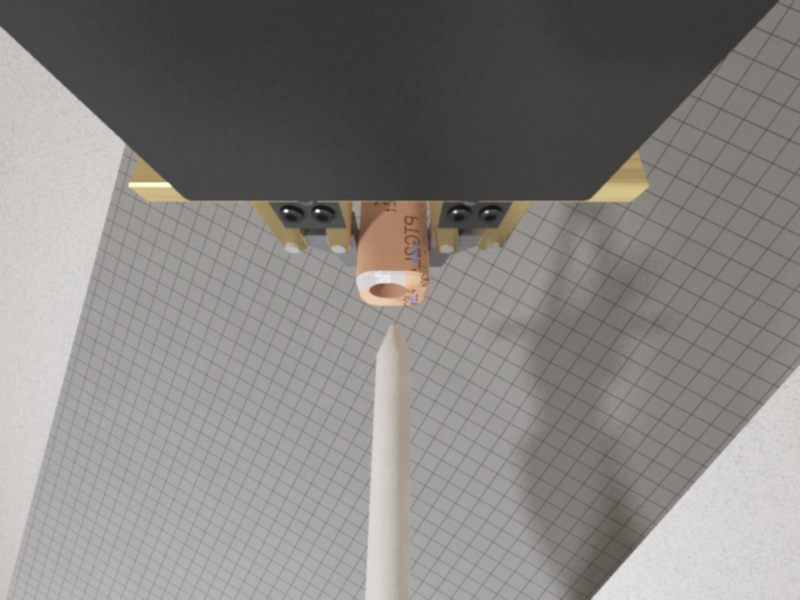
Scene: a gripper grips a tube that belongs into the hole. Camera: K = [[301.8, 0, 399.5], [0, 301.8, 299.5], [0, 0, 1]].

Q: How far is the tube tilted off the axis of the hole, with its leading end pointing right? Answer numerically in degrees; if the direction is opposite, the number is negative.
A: 1

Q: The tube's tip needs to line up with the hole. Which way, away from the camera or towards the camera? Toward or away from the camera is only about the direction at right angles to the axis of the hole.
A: Towards
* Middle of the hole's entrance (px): [388, 291]
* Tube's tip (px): [394, 326]
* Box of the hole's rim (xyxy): [368, 282, 406, 298]
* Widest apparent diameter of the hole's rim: 38 px
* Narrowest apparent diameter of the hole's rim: 16 px
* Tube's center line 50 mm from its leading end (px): [390, 487]
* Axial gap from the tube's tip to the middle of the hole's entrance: 10.8 mm
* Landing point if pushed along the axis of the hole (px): [394, 298]
